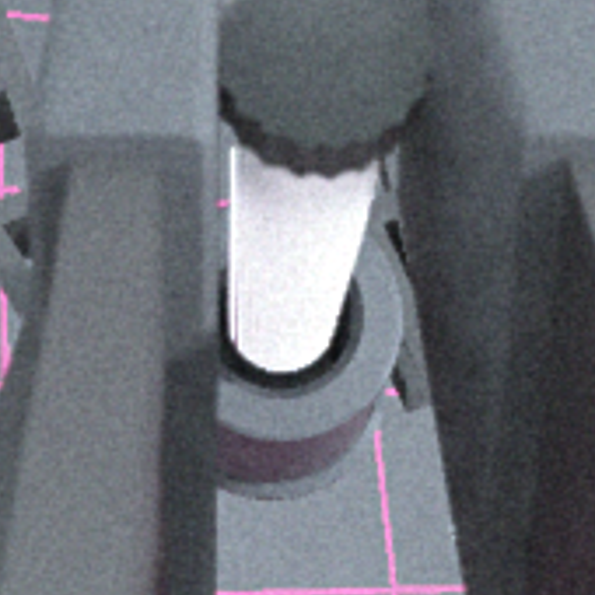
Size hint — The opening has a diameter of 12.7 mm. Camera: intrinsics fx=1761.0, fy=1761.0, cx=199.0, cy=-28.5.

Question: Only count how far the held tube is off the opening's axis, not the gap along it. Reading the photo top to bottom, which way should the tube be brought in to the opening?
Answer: Toward the top
